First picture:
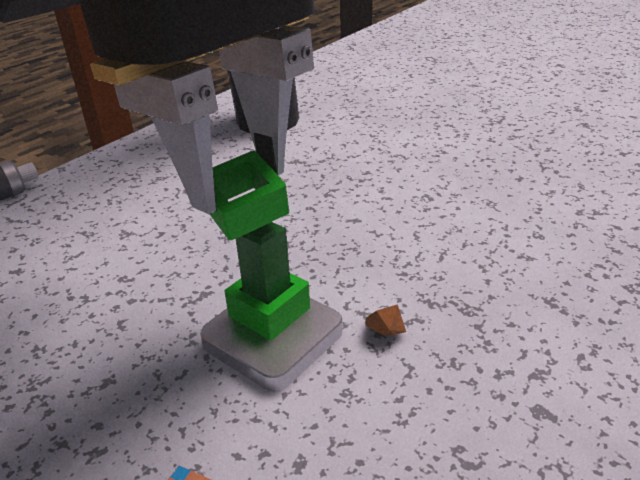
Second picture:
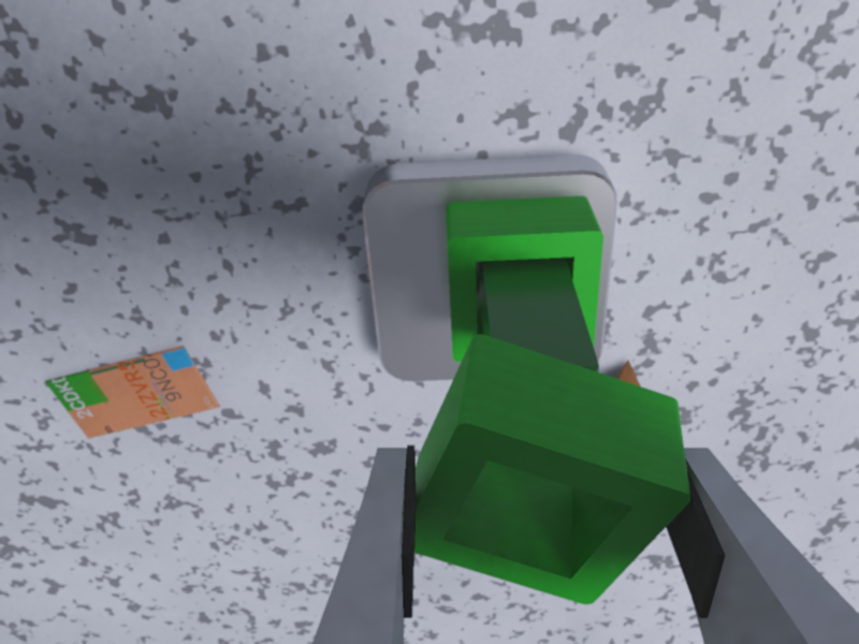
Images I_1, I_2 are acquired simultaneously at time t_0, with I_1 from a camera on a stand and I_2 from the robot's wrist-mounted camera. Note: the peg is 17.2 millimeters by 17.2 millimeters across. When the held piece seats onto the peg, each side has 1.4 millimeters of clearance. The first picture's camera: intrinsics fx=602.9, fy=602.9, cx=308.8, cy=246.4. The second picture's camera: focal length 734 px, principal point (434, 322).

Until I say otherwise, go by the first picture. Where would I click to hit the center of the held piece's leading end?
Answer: (245, 208)
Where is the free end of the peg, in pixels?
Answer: (259, 226)
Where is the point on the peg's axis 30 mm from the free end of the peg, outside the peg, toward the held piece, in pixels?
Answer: (253, 170)
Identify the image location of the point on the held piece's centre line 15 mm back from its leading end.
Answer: (239, 183)
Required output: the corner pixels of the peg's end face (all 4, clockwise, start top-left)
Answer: (240, 228), (259, 216), (279, 225), (260, 238)
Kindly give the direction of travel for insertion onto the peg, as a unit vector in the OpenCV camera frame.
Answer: [0.05, 0.81, 0.58]
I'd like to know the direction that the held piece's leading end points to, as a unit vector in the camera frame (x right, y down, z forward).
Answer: [0.08, 0.69, 0.72]
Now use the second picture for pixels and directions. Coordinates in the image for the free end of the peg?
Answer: (546, 415)
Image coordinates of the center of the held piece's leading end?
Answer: (538, 431)
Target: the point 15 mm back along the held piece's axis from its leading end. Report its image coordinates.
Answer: (533, 512)
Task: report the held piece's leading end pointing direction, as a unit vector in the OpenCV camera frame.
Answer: [0.16, -0.64, 0.75]
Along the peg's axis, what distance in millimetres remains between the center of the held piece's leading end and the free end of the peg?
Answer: 9.8 mm
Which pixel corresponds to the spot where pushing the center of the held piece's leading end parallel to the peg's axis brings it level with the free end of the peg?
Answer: (531, 390)
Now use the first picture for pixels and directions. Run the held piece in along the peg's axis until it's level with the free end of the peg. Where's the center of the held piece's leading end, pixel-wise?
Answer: (247, 225)
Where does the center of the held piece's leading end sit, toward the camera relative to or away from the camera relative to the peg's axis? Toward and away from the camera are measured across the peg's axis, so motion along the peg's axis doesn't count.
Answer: away
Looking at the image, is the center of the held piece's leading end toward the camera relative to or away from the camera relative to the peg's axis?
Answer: away
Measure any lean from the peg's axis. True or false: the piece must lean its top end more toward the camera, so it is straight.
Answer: False
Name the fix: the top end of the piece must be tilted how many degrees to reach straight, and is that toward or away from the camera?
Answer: 11 degrees away from the camera
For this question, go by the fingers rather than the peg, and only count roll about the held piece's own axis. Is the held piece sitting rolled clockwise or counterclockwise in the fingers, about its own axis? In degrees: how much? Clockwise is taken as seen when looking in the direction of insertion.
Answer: clockwise, 17°
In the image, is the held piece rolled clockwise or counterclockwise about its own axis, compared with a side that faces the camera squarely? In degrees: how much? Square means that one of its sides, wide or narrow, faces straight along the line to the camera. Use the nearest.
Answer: counterclockwise, 19°
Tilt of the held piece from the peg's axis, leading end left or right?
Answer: right
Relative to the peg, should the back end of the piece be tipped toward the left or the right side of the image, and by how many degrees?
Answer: Toward the right side, 3 degrees
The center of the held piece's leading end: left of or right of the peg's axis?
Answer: left
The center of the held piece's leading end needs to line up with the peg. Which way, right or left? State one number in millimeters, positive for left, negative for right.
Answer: -5.8
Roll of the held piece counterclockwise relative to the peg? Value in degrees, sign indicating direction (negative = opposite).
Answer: -20
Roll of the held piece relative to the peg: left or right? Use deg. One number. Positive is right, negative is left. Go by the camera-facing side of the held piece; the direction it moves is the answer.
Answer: -20
